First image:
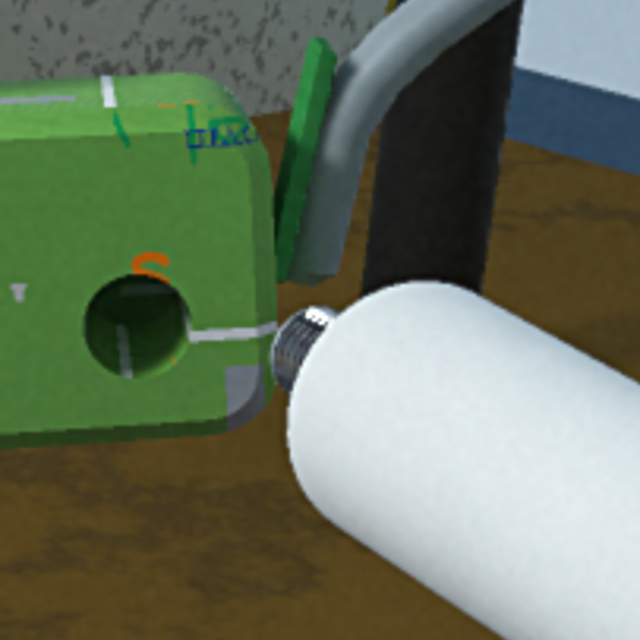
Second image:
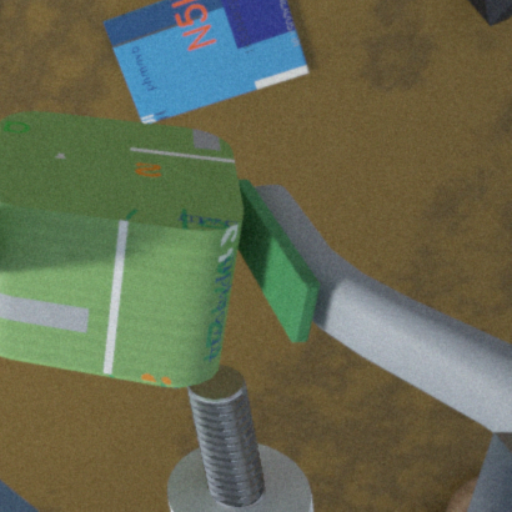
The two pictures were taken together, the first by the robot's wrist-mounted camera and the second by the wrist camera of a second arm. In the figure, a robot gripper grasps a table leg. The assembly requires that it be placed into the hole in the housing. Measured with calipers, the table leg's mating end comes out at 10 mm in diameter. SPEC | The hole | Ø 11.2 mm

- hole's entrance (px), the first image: (137, 326)
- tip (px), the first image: (314, 353)
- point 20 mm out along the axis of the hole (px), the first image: (144, 375)
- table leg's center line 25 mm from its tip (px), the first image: (420, 418)
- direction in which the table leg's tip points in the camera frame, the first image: [-0.44, -0.23, 0.87]
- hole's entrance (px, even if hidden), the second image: (121, 301)
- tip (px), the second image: (215, 381)
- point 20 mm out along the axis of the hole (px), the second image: (110, 397)
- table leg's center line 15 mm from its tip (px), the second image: (229, 452)
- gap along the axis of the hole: 1.3 cm
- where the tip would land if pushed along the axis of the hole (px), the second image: (225, 315)
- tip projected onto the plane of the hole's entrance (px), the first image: (300, 322)
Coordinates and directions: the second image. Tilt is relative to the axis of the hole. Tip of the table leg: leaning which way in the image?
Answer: Left
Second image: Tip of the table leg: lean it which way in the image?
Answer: Right
